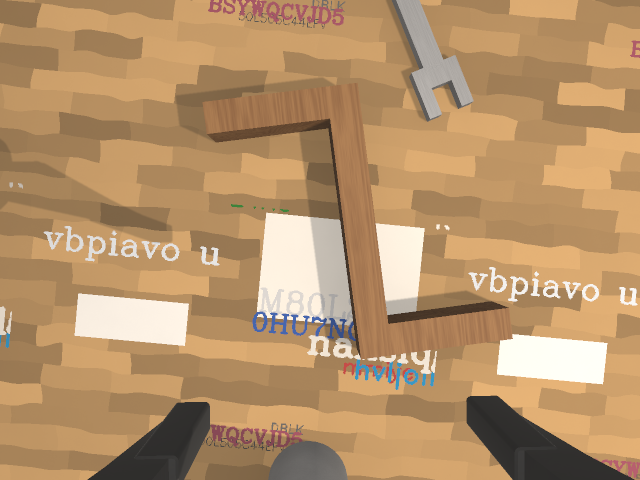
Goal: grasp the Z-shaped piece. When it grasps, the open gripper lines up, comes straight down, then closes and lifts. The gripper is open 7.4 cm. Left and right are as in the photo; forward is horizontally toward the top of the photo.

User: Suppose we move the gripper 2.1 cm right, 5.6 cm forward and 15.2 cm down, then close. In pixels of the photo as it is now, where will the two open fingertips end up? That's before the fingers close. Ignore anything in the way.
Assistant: (297, 225) and (420, 224)

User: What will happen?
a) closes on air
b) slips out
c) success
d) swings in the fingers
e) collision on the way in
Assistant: c
